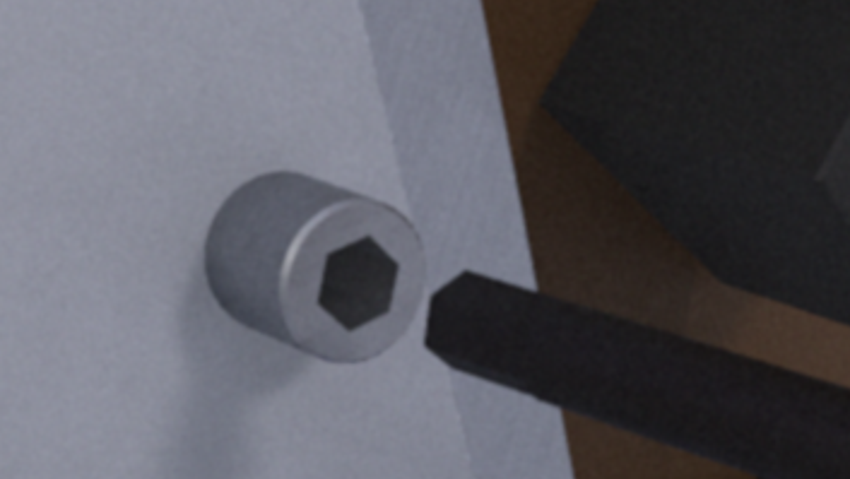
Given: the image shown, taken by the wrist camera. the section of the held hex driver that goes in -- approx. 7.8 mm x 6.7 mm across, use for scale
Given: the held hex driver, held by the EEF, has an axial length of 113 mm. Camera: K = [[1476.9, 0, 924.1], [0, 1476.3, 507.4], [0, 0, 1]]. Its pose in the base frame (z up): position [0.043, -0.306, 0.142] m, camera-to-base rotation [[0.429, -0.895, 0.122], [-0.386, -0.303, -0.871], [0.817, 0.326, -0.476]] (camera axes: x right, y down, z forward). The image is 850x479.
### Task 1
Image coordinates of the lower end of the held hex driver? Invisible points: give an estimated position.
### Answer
[453, 317]
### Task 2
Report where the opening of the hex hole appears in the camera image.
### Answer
[359, 283]
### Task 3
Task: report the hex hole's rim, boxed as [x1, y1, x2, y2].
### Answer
[318, 237, 398, 329]
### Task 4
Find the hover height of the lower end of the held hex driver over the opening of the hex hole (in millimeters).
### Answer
12
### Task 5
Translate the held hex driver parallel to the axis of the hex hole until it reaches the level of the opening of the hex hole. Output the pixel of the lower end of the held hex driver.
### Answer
[352, 277]
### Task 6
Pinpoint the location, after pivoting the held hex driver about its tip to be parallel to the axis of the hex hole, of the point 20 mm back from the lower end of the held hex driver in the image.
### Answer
[643, 393]
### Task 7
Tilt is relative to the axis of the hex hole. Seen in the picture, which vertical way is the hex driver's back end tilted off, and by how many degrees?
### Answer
Up, 3°
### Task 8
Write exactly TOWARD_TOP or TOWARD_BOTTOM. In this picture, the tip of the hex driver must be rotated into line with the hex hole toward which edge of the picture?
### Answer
TOWARD_TOP
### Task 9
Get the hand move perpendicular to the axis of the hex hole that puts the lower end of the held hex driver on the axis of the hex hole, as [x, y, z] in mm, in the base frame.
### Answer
[-0.1, -0.9, 0.0]
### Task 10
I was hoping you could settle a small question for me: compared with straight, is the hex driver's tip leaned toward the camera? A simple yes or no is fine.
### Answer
Yes
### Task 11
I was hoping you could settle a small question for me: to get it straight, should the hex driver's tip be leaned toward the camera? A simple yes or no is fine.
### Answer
No
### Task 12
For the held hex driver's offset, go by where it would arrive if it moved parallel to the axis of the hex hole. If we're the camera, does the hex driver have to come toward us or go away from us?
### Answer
away from us
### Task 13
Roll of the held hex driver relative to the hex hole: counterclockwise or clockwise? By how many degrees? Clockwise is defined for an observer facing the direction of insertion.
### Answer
5° counterclockwise
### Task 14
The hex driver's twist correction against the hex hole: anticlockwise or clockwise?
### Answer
The twist correction is clockwise.
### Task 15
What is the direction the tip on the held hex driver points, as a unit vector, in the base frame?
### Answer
[-0.07, 0.12, -0.99]
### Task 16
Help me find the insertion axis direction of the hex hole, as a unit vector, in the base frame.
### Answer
[0.00, 0.00, -1.00]
